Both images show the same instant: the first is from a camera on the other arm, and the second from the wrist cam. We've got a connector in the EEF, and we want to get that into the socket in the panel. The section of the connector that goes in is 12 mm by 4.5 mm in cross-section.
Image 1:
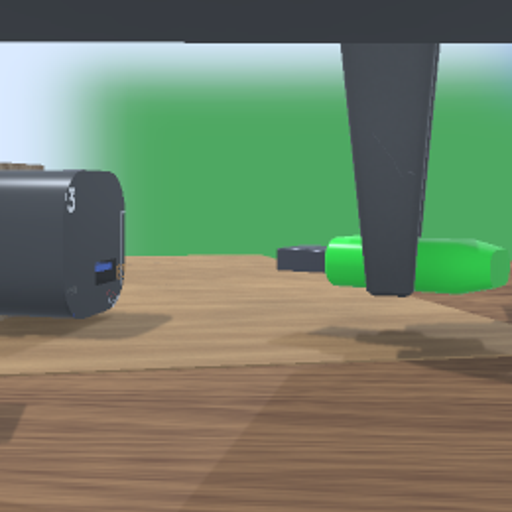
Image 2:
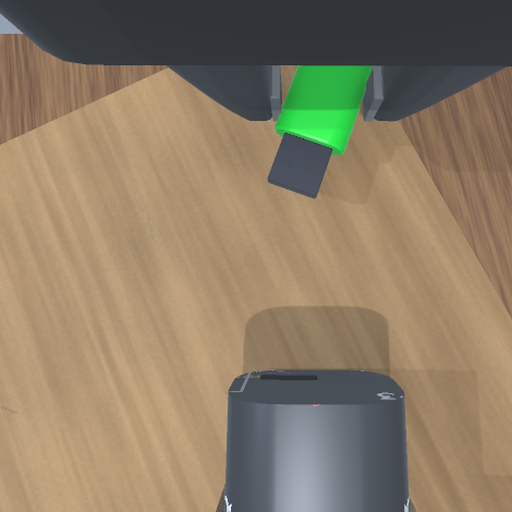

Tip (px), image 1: [290, 257]
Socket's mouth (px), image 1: [106, 271]
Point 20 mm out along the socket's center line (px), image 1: [192, 274]
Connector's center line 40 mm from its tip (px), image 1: [483, 267]
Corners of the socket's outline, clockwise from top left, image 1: [95, 262], [116, 258], [116, 280], [95, 285]
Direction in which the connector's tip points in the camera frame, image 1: [-0.82, 0.00, 0.57]
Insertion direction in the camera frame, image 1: [-0.96, 0.00, 0.27]
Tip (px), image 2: [291, 189]
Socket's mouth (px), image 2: [289, 377]
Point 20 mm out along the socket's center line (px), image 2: [289, 284]
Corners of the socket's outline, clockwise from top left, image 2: [261, 374], [316, 375], [317, 380], [259, 379]
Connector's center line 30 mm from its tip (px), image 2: [332, 75]
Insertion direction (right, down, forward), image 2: [0.00, 0.97, -0.23]
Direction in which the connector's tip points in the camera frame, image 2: [-0.33, 0.92, -0.21]
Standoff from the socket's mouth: 41.3 mm
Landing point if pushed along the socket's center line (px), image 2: [290, 381]
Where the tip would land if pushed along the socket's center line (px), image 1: [105, 253]
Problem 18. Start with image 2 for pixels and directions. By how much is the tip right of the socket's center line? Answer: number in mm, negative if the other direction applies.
+0.4
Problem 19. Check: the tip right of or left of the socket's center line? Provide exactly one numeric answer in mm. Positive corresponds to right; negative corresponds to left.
+0.4
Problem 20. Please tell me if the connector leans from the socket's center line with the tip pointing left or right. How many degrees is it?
Left, 19.4°
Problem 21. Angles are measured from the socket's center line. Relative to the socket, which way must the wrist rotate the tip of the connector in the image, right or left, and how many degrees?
Right, 19.4 degrees
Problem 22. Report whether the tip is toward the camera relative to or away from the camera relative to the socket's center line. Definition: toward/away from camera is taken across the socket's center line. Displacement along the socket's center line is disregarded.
Toward
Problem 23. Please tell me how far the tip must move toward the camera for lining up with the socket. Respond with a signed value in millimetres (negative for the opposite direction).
-4.1
